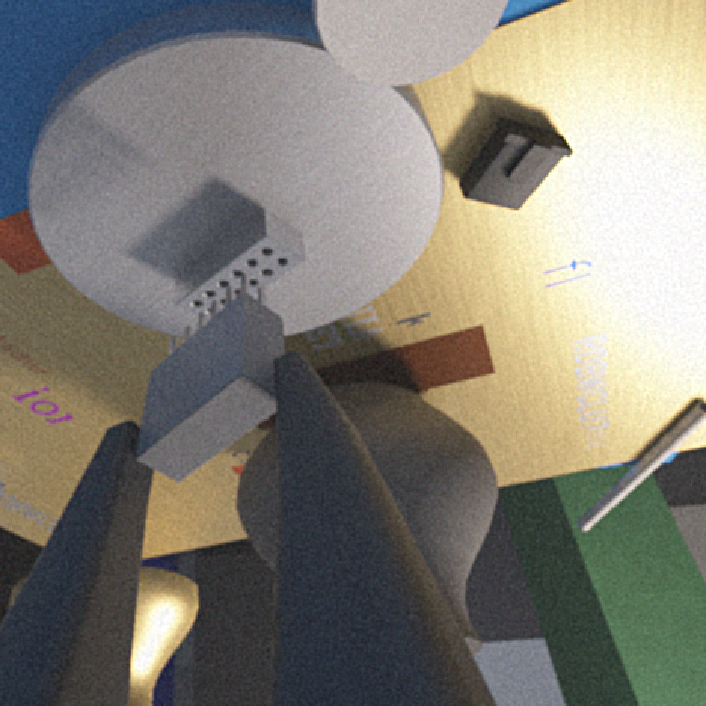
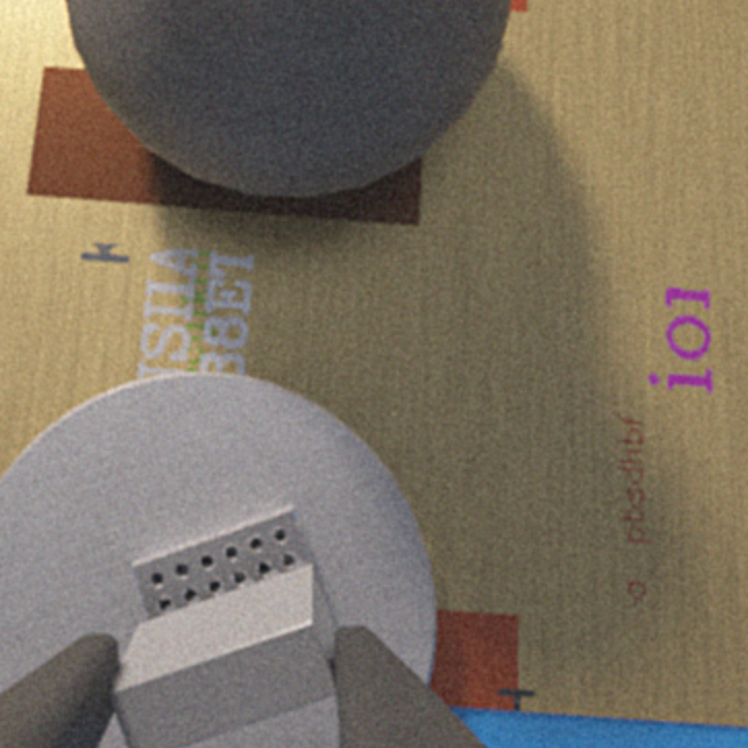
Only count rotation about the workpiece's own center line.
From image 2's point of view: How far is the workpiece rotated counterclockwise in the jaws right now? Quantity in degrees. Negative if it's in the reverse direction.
17

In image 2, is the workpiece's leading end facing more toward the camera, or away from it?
Away
